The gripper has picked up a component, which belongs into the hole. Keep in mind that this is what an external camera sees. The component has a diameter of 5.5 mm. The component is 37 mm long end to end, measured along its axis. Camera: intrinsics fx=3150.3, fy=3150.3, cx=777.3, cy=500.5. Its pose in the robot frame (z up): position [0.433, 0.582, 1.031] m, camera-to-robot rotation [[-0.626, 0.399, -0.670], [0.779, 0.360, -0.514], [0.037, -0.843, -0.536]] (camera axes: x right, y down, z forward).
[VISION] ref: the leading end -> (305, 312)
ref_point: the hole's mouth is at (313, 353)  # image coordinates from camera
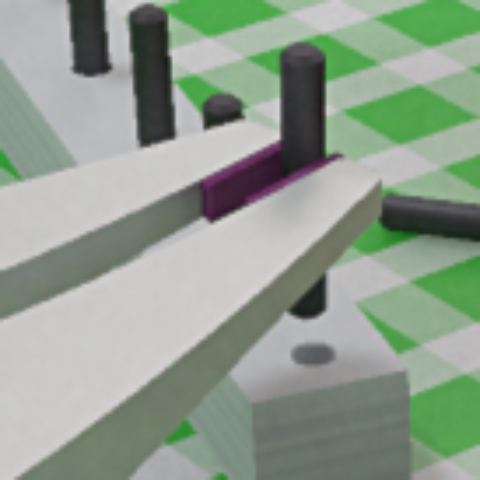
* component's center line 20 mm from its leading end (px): (303, 171)
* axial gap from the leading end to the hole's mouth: 6.5 mm
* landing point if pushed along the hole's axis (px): (308, 356)
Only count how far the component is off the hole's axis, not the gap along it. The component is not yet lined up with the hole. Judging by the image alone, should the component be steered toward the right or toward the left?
Toward the right
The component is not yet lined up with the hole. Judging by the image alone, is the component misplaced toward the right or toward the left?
Toward the left
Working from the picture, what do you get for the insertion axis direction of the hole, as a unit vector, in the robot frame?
[0.00, 0.00, -1.00]
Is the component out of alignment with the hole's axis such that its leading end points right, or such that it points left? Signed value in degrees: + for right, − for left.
-2
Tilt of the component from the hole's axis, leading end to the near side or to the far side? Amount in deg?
far side, 1°
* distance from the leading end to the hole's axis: 1.0 mm
